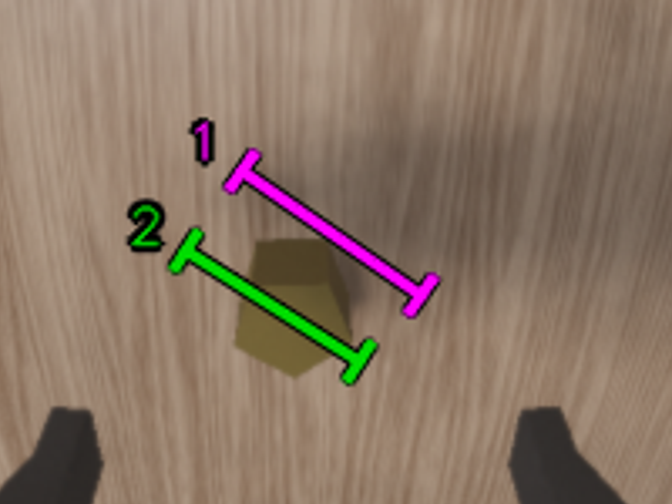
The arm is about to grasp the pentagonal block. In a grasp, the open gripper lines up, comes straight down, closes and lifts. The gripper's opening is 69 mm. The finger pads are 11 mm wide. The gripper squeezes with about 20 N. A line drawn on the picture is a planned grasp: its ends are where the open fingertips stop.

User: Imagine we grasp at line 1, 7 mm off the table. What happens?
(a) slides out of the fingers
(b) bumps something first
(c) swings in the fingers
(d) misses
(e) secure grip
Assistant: a
